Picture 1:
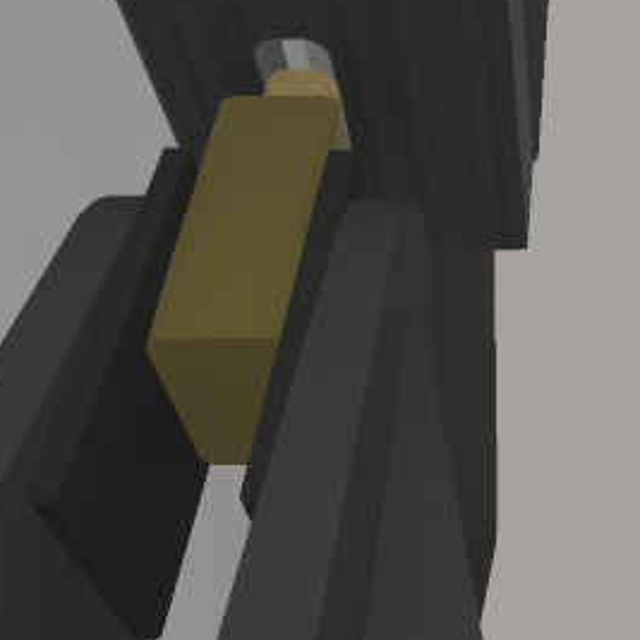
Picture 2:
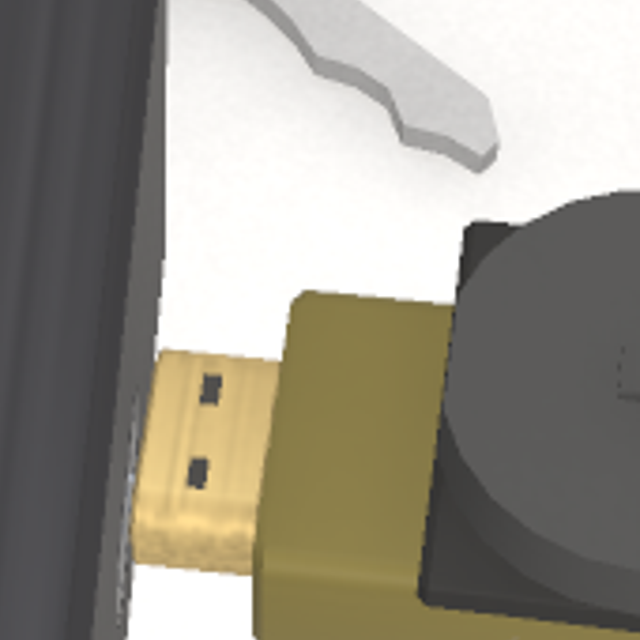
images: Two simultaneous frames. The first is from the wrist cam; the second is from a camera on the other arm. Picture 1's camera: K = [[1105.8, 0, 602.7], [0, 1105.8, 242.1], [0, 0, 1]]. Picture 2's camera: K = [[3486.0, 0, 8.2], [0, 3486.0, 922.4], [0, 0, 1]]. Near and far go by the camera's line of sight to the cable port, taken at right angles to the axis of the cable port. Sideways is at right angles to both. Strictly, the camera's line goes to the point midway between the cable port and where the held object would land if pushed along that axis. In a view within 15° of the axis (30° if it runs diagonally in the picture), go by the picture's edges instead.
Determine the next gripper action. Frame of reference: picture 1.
Swing the grasped cable plug's tail end 4° away from the camera, pivoting on its tip. Move the grasped cable plug 1.4 mm left and 2.5 mm toward the camera. Then slide it straight in.

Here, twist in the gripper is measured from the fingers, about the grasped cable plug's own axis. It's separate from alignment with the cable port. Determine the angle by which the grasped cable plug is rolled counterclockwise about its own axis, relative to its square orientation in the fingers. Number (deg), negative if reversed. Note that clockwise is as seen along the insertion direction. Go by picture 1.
0

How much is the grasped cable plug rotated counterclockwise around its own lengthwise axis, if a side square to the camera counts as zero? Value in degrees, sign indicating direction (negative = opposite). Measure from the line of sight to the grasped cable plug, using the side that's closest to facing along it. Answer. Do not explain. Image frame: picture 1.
20
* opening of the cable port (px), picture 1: [301, 86]
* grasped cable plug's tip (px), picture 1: [310, 114]
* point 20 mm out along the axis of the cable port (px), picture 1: [255, 262]
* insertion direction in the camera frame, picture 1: [0.01, -0.78, 0.63]
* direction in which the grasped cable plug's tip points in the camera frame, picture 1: [-0.02, -0.74, 0.67]
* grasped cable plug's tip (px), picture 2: [145, 456]
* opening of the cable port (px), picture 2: [127, 506]
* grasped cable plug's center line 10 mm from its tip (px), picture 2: [341, 476]
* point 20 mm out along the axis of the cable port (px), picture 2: [522, 535]
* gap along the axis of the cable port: 0.7 mm
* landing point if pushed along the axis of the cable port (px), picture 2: [132, 455]
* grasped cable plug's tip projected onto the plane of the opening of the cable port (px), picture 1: [311, 109]
